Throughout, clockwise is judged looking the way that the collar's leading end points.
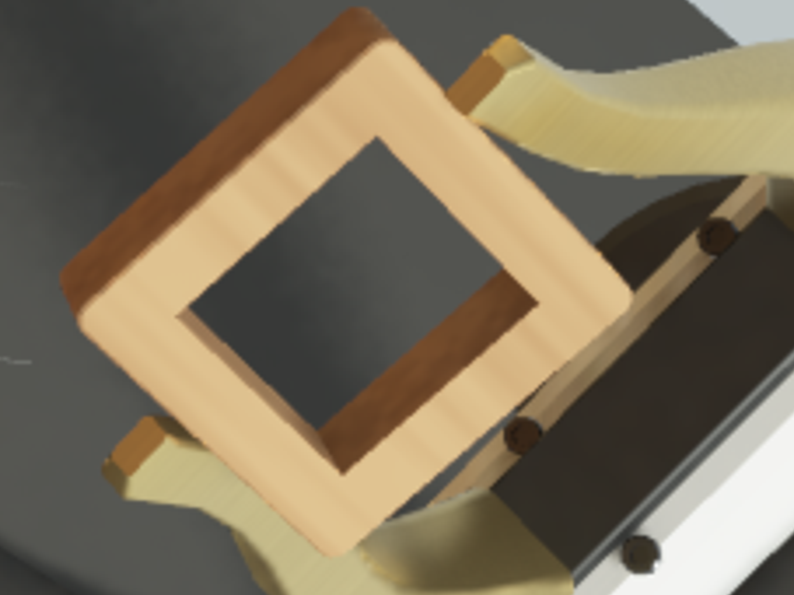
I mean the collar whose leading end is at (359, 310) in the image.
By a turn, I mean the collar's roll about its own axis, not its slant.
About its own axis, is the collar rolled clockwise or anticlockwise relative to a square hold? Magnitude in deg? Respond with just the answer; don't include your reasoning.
anticlockwise, 6°

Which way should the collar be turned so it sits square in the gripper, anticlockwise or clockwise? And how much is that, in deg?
clockwise, 6°
